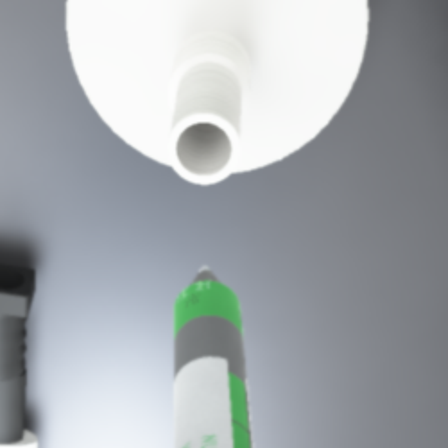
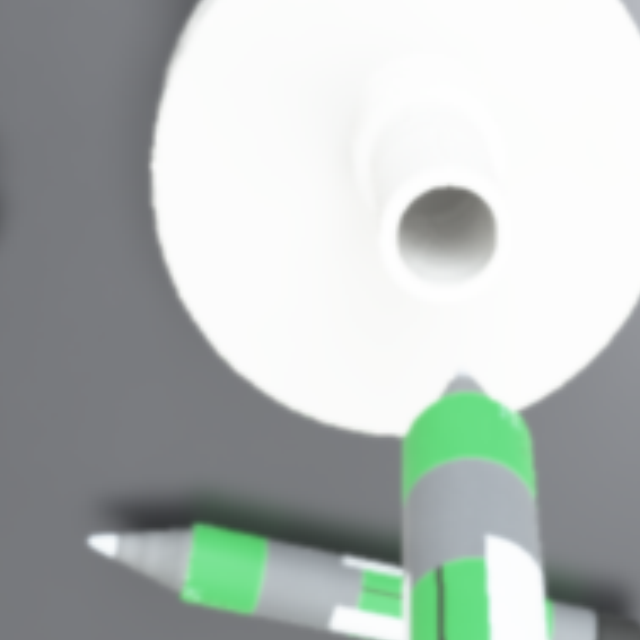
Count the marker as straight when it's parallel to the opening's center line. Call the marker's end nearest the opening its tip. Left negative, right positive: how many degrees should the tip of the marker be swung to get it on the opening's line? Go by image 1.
4°
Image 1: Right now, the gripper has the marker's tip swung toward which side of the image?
Left
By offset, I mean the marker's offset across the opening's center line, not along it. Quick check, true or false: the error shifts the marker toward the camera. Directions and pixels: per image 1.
False
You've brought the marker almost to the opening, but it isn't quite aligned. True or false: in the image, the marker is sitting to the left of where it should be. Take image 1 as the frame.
False
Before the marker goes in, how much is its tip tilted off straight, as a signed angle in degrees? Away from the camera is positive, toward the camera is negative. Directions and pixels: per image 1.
+4°
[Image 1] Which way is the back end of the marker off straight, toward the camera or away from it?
Toward the camera, by 4°.
